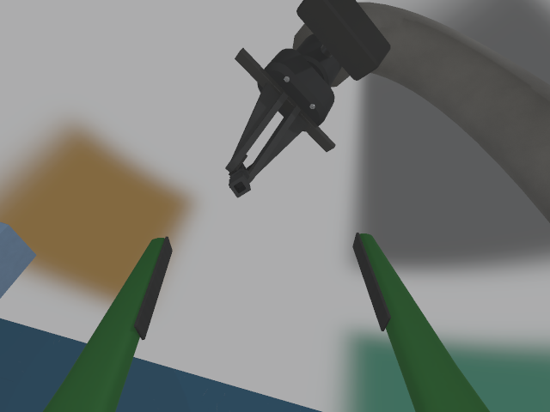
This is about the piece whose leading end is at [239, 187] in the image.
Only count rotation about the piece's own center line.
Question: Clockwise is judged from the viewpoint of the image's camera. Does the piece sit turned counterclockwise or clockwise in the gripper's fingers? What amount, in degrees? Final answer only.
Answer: clockwise, 16°
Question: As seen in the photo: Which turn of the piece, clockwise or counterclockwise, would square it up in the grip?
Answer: counterclockwise
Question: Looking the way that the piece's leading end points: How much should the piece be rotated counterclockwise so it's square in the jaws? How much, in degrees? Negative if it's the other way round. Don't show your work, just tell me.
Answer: -16
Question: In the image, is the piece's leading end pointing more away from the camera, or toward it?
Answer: toward
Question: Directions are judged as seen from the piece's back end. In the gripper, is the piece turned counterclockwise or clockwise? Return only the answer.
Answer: counterclockwise
